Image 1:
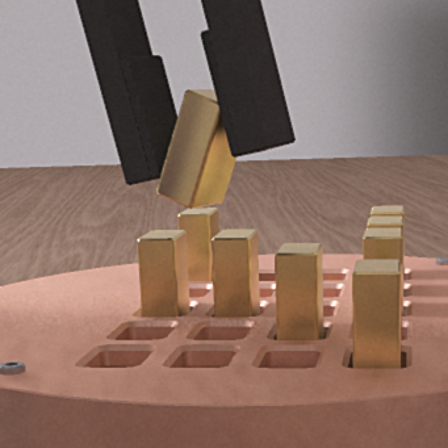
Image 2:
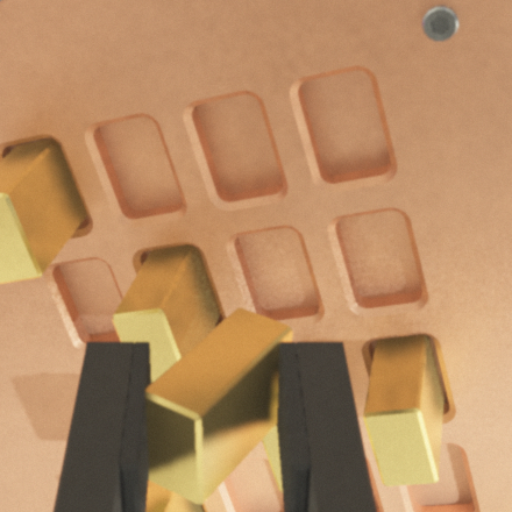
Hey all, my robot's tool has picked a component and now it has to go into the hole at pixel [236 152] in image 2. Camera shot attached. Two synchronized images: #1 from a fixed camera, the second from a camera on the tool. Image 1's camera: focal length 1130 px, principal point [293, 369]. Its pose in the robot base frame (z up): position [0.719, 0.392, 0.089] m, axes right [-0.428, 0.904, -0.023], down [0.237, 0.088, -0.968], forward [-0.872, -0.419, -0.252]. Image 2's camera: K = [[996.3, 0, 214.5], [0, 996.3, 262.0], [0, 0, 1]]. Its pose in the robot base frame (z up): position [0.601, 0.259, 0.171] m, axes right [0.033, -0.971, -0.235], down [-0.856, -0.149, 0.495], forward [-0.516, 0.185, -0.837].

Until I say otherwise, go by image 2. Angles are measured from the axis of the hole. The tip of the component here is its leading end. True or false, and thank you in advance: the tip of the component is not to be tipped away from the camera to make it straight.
False
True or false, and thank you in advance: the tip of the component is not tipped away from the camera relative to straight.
True
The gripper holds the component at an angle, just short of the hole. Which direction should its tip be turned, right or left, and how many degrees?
Left, 19 degrees
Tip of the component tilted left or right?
Right
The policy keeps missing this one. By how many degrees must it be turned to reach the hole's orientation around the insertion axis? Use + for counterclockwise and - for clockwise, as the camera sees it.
17°
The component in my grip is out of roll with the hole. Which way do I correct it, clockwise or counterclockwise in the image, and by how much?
Counterclockwise, by 17°.
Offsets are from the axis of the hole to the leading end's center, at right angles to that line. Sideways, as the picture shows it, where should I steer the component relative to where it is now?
Further left
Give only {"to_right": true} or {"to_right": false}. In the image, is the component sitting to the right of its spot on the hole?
{"to_right": true}
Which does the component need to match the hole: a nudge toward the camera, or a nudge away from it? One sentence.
It needs a nudge toward the camera.
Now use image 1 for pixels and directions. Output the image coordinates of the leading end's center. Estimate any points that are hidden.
[189, 198]
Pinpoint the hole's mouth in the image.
[202, 355]
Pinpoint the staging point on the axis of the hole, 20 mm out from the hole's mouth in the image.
[197, 251]
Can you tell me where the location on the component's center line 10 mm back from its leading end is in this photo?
[203, 151]
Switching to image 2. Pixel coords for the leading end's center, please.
[265, 358]
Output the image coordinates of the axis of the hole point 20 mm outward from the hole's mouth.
[203, 213]
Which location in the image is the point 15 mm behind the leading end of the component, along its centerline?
[200, 421]
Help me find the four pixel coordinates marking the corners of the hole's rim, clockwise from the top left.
[186, 109], [254, 94], [284, 195], [218, 207]
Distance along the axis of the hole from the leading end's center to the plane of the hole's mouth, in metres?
0.0277 m
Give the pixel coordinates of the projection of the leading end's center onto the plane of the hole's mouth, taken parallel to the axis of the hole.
[299, 256]
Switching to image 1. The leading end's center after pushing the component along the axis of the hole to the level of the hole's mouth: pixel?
[195, 333]
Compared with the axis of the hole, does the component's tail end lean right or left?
Right
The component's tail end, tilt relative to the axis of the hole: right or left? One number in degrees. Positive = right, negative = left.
+19
